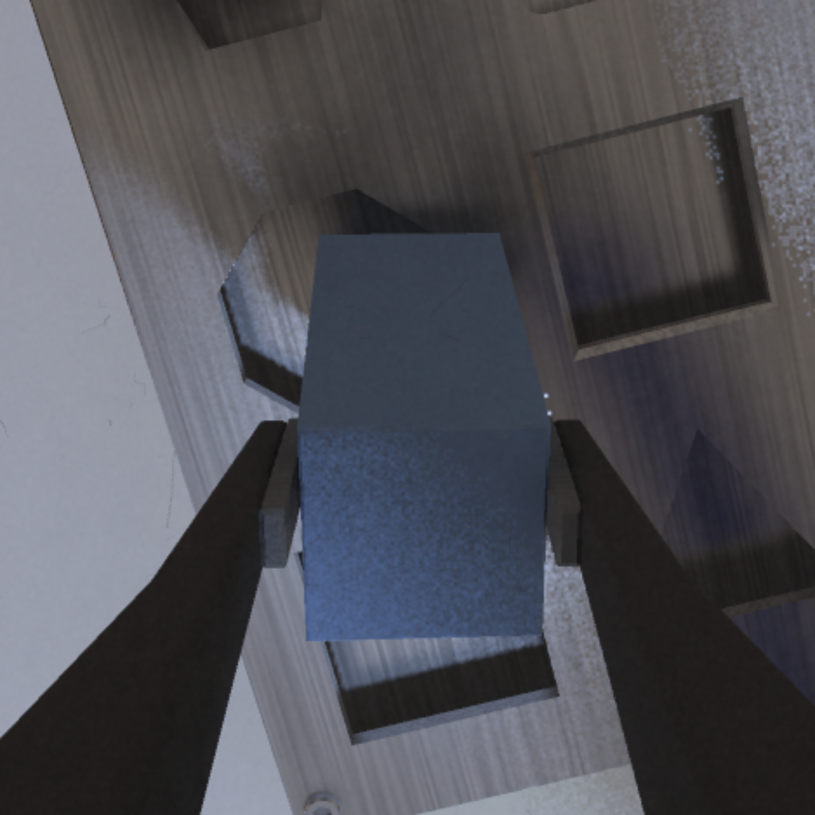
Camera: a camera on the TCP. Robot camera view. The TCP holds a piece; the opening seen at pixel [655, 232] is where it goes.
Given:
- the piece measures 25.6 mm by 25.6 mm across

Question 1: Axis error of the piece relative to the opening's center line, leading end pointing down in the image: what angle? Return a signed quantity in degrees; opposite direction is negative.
-8
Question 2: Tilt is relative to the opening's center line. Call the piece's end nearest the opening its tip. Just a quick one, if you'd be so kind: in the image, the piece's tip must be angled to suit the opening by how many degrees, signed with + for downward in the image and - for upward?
+8°
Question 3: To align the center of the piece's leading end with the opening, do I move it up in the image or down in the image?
up
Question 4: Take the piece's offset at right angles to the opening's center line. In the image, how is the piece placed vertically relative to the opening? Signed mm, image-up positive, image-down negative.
-10.3 mm
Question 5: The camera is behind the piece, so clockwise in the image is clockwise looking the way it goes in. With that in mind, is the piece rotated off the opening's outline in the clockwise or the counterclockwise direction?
It's rotated off in the clockwise direction.
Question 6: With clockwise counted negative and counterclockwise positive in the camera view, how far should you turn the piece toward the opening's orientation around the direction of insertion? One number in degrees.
+14°
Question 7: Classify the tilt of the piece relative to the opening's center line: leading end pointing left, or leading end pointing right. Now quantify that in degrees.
left, 2 degrees
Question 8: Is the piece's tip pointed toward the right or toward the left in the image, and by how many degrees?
Toward the left, 2°
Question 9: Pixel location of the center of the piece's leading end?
(409, 317)
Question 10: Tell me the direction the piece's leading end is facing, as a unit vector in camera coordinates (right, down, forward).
[-0.05, -0.41, 0.91]
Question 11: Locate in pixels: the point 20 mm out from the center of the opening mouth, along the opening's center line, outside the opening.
(679, 255)
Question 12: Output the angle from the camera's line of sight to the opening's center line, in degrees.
13 degrees
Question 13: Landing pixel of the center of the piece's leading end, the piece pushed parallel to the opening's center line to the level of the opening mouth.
(409, 299)
